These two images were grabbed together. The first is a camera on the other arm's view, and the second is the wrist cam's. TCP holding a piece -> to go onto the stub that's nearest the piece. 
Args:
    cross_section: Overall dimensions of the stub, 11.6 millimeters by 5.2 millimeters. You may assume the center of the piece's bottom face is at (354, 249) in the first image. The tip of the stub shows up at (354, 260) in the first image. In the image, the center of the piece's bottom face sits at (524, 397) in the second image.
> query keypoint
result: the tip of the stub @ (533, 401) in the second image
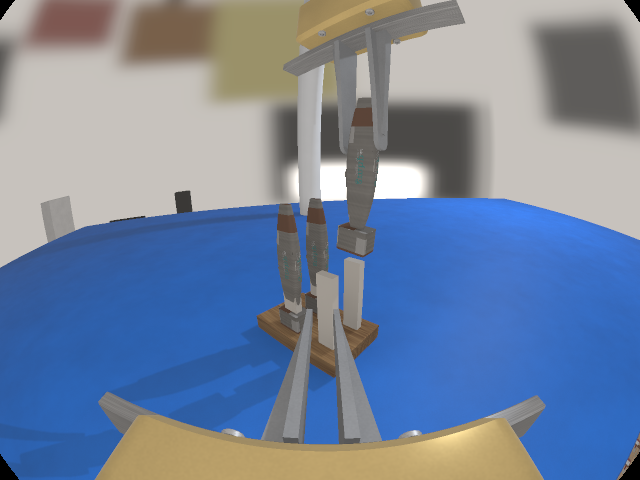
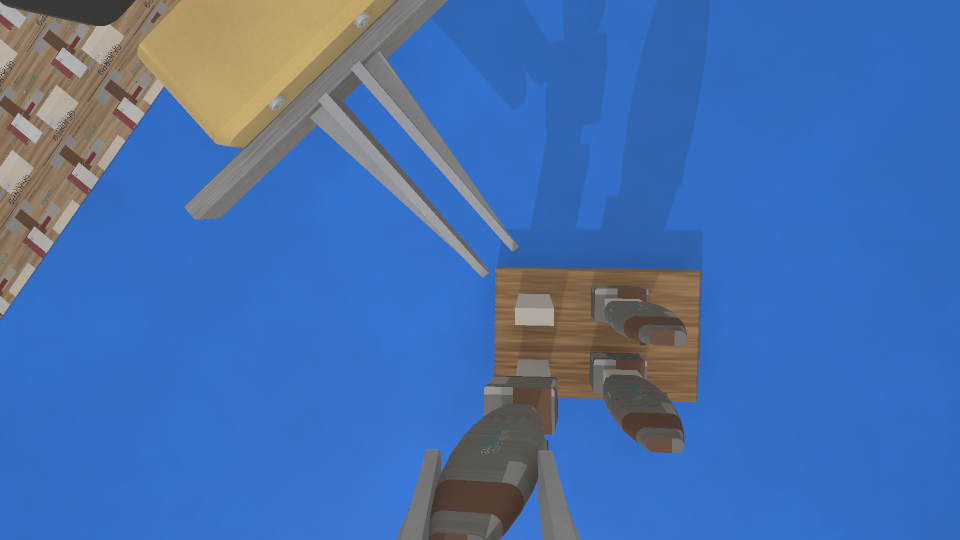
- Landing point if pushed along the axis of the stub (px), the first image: (354, 262)
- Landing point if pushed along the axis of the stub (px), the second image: (525, 390)
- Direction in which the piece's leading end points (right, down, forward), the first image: [-0.04, 0.93, 0.36]

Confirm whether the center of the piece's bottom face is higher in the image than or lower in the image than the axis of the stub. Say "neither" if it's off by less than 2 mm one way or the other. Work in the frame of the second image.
Higher

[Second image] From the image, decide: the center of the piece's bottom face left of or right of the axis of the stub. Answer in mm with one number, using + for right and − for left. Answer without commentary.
-2.4
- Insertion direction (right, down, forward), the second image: [0.09, -0.04, 1.00]
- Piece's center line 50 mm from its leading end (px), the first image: (362, 162)
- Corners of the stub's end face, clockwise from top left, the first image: (344, 259), (348, 256), (364, 261), (359, 263)
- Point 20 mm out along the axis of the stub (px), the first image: (354, 228)

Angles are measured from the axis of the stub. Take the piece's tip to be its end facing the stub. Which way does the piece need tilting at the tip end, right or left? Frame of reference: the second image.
Left
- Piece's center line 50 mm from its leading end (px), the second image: (496, 459)
